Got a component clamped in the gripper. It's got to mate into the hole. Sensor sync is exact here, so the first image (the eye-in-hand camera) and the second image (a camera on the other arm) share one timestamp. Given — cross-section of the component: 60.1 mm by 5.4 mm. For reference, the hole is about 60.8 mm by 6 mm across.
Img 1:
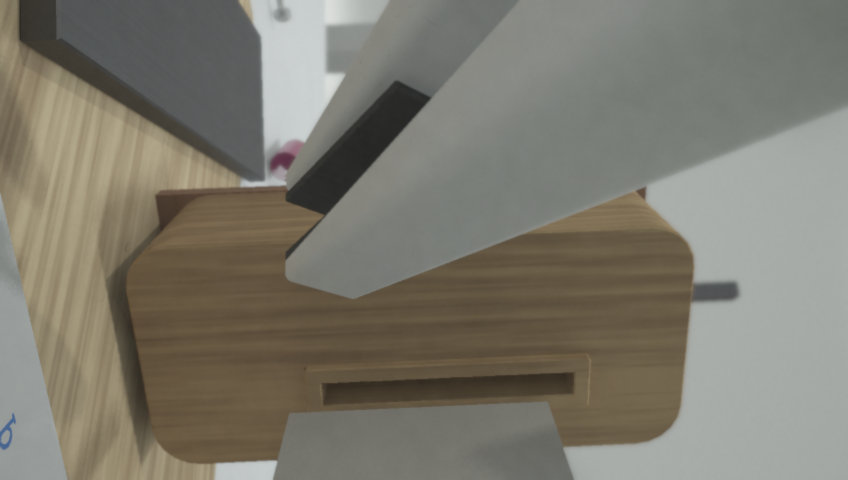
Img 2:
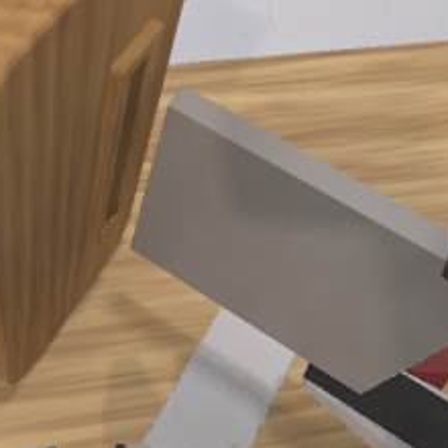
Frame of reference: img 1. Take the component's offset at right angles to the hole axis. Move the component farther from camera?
No
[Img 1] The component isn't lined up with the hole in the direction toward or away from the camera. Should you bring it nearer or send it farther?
Nearer
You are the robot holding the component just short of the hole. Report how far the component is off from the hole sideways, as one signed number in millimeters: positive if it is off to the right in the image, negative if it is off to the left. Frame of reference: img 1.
-7.3 mm
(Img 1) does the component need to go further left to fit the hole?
no
